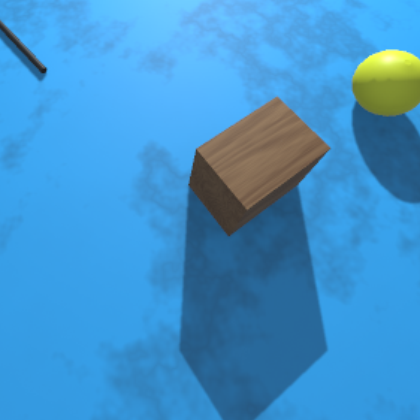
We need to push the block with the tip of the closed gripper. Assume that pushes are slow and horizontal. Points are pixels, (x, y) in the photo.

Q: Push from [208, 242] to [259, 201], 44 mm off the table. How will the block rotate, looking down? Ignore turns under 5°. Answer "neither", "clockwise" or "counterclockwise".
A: counterclockwise
